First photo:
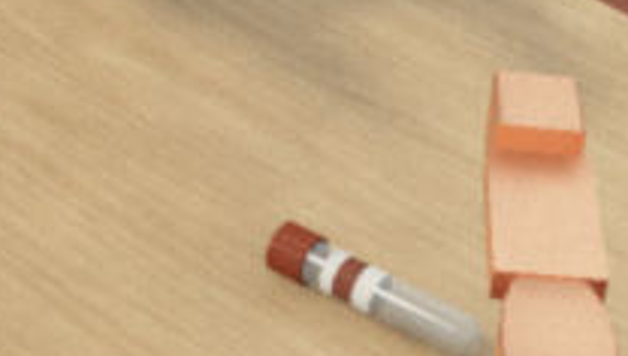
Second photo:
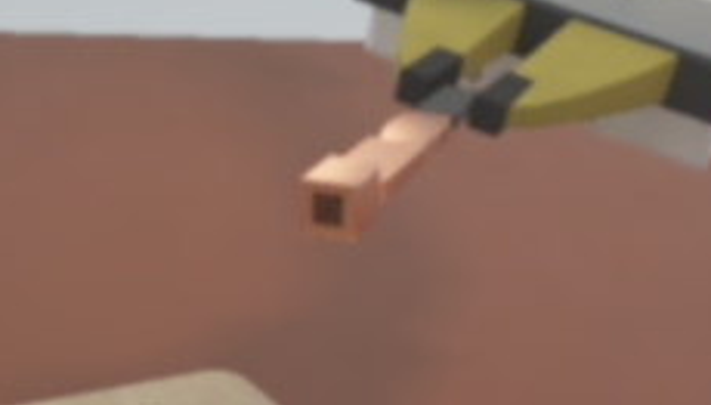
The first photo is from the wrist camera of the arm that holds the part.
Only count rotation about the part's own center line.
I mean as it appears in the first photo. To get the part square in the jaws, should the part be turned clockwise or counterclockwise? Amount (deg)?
12 degrees counterclockwise
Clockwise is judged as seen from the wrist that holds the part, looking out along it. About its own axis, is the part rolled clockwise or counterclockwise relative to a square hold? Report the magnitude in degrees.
12 degrees clockwise
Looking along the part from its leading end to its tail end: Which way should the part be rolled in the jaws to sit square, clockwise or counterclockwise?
clockwise
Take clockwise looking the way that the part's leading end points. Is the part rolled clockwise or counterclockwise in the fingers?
clockwise
